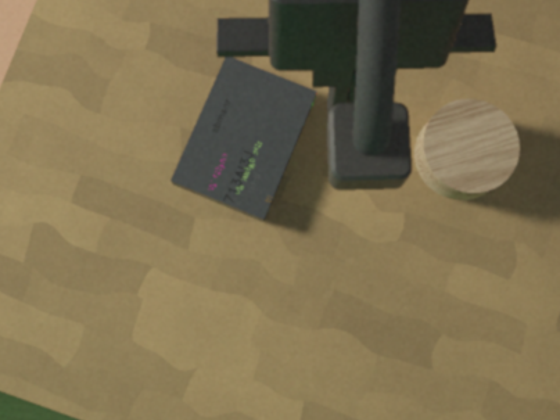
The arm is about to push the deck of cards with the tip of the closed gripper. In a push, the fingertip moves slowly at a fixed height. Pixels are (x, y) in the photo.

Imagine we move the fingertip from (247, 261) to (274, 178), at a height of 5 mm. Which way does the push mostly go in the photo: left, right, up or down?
up

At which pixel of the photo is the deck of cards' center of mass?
(244, 138)

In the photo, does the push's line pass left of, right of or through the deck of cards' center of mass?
Right of it

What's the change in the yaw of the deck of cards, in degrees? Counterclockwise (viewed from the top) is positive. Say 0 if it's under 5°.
25
